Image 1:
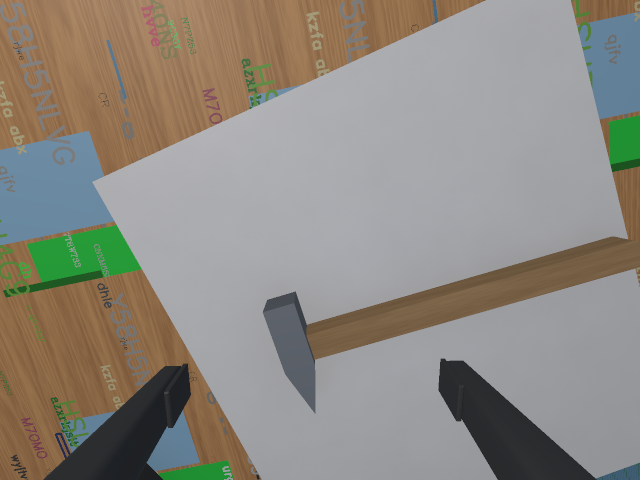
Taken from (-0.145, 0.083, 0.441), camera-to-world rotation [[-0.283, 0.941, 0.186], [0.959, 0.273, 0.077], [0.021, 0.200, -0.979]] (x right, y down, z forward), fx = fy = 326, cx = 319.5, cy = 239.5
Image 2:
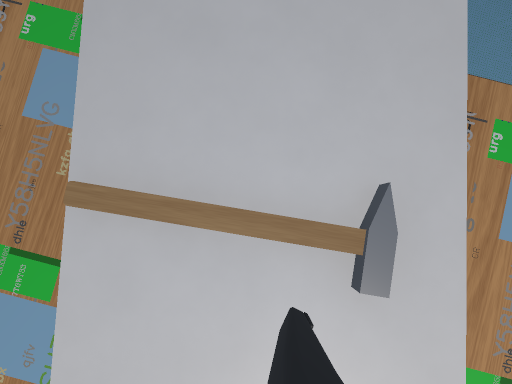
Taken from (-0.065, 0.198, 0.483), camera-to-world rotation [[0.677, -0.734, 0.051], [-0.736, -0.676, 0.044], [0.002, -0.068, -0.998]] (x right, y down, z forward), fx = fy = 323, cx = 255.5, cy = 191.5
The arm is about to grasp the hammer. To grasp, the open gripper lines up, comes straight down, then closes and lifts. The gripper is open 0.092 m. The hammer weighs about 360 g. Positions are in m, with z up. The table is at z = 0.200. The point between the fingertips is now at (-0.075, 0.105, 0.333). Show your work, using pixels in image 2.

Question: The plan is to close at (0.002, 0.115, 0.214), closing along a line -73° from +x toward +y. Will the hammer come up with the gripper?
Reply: Open fingertips: (333, 198) and (434, 247)
Their height above the table: 0.014 m
Way in: clear.
The fingers overlap it by 0.009 m from their tips.
Width at the pads: 0.022 m
Once gripped, the pads press on it about 10° from head-on.
Weight: about 360 g
Center of mass: (350, 243), 0.031 m horizontally from the middle of where it's gripped
The pads can hold that.
Answer: Yes.
